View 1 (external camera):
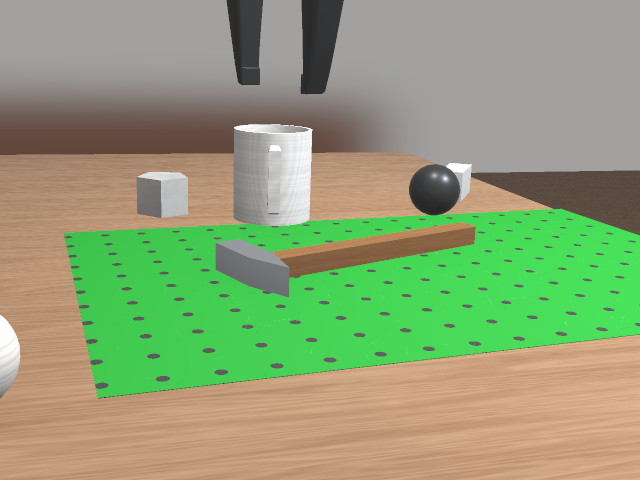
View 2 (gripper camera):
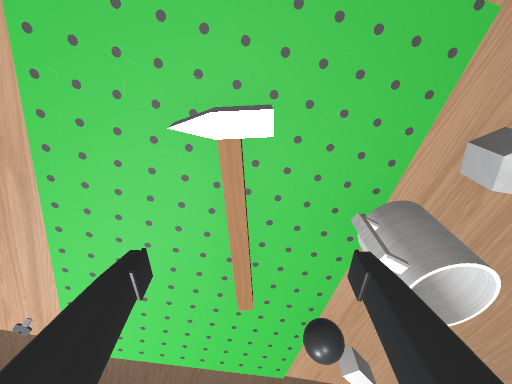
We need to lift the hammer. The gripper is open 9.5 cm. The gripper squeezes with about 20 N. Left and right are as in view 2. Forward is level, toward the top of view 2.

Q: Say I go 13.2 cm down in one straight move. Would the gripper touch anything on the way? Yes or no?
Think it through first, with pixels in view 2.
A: Path of the gripper's tip: (250, 262) to (252, 160)
Height above the table: 15.1 cm to 1.9 cm
Nothing is in the way.
Answer: No
